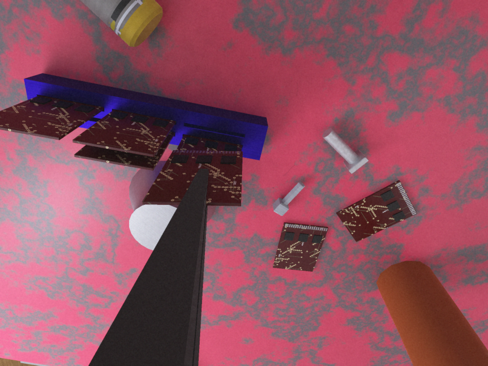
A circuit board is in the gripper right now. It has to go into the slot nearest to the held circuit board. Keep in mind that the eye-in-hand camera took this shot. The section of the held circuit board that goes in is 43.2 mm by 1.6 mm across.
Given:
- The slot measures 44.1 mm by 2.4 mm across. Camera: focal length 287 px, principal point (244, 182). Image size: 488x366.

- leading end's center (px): (208, 151)
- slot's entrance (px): (214, 130)
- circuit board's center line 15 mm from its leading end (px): (205, 161)
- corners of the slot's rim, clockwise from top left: (184, 123), (244, 134), (244, 137), (184, 126)
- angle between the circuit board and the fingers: 4°
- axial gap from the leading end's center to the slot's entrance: 34 mm
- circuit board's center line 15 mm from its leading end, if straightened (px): (205, 162)
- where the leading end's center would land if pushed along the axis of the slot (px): (213, 132)
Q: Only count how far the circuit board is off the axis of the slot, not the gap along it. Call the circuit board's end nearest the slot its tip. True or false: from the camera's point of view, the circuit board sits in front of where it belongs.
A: False
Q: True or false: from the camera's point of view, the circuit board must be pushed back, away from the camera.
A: False
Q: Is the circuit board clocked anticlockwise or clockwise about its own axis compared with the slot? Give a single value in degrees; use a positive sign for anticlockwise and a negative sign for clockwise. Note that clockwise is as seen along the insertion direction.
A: 10
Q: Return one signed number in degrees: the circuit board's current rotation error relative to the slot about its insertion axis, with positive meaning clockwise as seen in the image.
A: -10
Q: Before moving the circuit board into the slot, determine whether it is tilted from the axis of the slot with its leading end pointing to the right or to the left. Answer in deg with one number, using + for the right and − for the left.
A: 1
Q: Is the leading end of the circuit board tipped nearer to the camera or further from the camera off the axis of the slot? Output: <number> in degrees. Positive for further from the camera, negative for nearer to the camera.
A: 2
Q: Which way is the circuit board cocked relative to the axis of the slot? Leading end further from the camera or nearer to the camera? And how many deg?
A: 2° further
